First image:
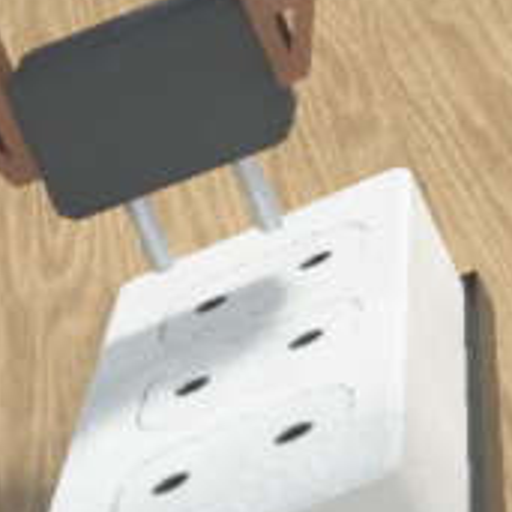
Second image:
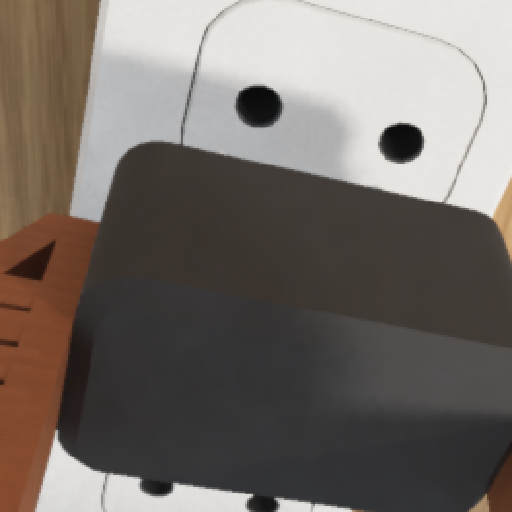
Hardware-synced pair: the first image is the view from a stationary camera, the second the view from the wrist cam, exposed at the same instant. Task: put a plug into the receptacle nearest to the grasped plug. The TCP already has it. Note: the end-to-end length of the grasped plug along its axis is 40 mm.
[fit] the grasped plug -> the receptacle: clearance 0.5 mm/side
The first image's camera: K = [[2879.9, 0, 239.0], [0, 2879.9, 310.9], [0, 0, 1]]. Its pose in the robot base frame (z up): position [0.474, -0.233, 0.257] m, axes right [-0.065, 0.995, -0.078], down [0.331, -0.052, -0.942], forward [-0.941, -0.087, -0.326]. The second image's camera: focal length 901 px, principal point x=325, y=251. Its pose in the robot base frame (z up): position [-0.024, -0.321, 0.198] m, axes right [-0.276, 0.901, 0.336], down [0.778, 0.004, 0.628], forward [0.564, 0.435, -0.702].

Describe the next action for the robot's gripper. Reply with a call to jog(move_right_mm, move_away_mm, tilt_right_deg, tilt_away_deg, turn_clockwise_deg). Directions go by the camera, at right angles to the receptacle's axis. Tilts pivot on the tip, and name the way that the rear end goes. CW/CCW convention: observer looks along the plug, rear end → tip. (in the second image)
jog(4.3, -2.9, -2, -1, 0)

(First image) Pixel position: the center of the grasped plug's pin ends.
x=218, y=249

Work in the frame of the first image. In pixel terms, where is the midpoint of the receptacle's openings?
x=263, y=282

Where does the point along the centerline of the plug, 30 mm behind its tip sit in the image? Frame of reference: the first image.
x=146, y=82

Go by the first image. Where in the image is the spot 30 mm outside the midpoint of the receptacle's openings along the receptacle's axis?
x=184, y=121

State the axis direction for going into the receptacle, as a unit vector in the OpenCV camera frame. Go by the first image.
[0.42, 0.86, 0.28]

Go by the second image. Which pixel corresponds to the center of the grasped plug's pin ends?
x=295, y=181

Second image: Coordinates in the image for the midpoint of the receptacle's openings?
x=331, y=125

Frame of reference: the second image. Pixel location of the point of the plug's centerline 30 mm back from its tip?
x=299, y=350

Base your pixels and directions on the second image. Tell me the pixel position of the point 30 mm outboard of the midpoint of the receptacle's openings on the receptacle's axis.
x=332, y=265

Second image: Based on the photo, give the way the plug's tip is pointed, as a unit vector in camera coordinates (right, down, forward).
[-0.04, -0.60, 0.80]

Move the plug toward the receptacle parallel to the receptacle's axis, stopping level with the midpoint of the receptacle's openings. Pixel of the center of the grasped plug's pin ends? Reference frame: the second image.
x=297, y=144

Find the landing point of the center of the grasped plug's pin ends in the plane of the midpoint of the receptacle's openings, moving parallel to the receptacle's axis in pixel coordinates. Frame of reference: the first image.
x=242, y=298
